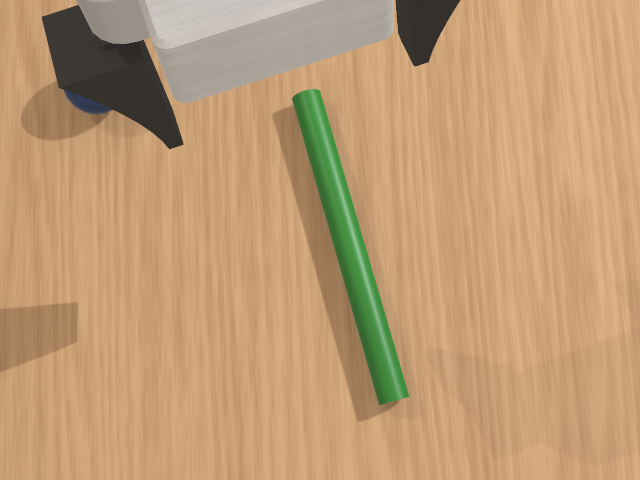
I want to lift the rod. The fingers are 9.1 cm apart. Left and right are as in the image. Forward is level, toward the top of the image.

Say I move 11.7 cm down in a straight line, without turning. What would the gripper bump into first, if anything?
Nothing
